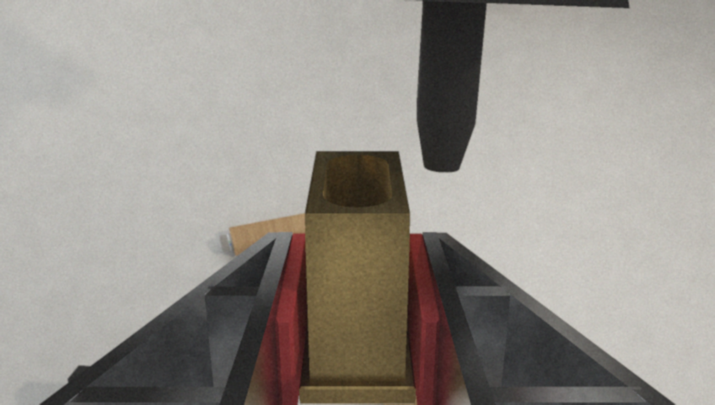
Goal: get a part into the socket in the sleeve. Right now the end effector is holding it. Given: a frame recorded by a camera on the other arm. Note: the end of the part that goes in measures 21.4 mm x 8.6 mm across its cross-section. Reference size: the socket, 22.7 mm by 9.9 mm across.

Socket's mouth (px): (357, 178)
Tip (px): (440, 159)
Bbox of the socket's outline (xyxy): [322, 155, 392, 206]
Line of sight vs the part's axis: 73°
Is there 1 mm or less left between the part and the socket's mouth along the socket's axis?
Yes
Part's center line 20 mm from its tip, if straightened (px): (447, 31)
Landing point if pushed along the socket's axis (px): (440, 163)
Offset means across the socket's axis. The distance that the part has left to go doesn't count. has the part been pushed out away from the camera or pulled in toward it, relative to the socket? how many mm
pushed out away from the camera, 7.7 mm
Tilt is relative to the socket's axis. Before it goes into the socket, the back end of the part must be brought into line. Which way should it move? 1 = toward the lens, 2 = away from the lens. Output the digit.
1
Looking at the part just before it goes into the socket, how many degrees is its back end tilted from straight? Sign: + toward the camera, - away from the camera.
-2°
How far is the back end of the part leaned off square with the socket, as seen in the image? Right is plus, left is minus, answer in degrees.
2°
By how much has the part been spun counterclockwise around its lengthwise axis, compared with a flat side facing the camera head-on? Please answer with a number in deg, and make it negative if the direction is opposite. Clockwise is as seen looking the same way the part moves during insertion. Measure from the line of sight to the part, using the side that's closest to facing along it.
+3
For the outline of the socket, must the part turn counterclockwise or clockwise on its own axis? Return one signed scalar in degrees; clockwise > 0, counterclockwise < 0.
-5
